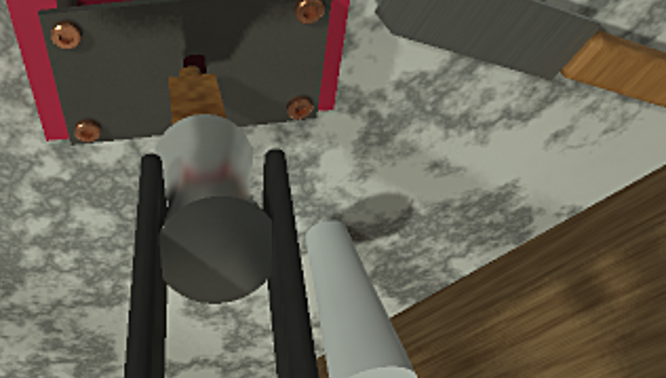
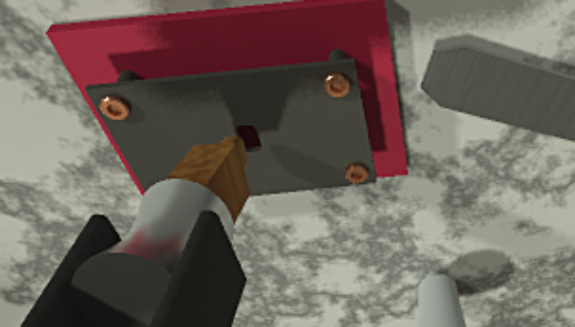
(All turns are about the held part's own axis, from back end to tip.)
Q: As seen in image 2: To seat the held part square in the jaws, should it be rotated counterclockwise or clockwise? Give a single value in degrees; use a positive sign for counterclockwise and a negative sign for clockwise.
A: -1
